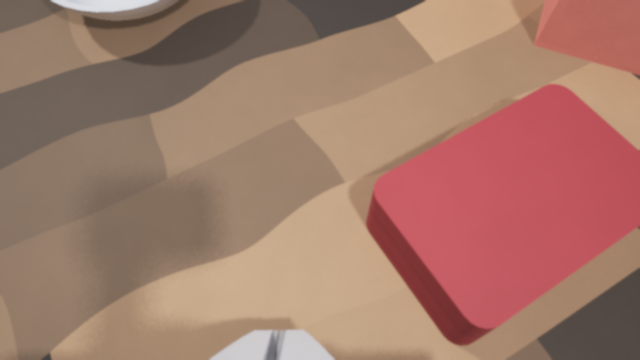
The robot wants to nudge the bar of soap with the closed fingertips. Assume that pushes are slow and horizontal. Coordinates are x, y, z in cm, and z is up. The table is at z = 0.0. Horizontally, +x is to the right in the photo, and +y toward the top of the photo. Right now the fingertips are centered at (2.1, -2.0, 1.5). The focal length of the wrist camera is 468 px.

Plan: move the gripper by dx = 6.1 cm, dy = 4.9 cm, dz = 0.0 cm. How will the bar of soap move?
It slides, and turns clockwise by about 10° (seen from above).

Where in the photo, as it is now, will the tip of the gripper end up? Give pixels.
(464, 199)

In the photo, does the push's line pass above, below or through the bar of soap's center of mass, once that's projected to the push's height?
Above it

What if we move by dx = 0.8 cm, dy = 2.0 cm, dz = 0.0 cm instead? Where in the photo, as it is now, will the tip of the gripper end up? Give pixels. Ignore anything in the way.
(308, 282)
